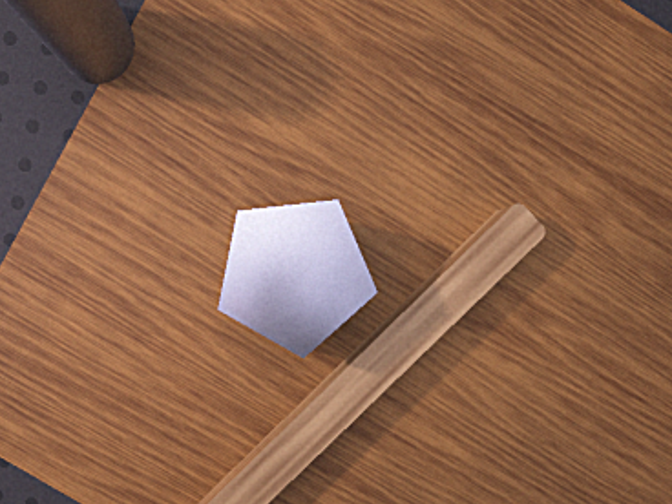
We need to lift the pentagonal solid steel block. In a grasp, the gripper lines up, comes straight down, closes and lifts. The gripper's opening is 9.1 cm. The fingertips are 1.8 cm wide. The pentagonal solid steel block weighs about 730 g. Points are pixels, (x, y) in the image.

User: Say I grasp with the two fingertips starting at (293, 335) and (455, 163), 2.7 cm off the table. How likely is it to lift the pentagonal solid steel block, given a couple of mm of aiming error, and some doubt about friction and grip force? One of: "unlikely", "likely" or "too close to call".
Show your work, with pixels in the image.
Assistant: Way in: a finger hits the pentagonal solid steel block at (276, 324).
Answer: unlikely
